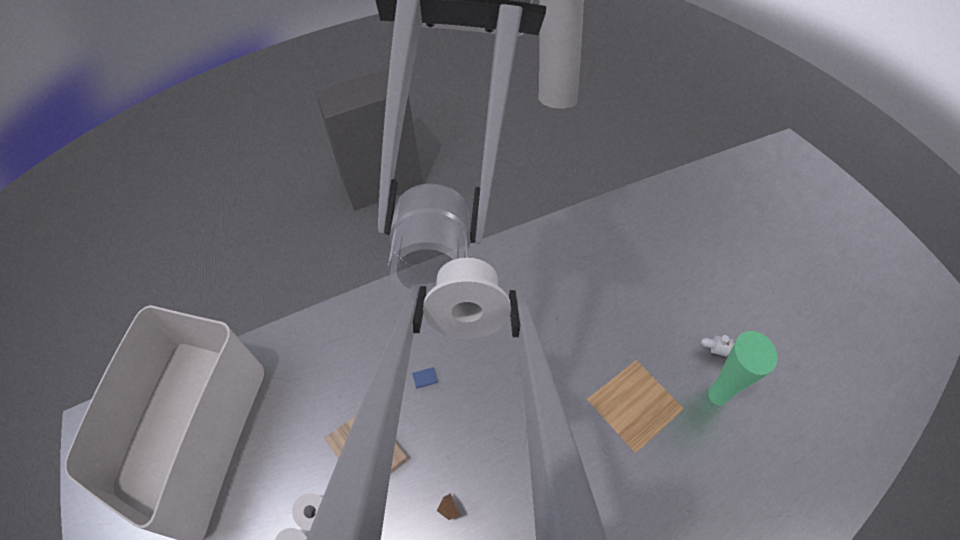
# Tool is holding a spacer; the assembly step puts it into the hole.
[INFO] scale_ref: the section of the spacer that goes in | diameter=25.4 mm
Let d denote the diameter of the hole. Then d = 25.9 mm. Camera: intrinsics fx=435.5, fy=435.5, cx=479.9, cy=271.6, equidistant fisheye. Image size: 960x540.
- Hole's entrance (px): [427, 272]
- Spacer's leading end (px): [467, 280]
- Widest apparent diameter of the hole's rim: 62 px
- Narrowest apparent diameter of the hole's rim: 44 px
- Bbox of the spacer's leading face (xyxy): [436, 257, 497, 300]
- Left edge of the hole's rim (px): [396, 272]
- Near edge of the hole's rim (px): [427, 249]
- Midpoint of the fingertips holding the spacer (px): [467, 293]
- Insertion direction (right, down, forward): [-0.04, -0.70, 0.71]
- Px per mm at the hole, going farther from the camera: 1.7
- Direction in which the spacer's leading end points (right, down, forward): [-0.02, -0.70, 0.72]
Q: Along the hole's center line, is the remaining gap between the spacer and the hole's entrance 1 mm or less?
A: Yes
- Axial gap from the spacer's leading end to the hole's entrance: 0.5 mm
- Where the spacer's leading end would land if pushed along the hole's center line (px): [467, 279]
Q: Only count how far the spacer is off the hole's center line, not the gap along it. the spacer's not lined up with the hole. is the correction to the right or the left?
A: to the left
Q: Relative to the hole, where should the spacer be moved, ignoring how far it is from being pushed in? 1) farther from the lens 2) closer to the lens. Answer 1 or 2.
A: 2
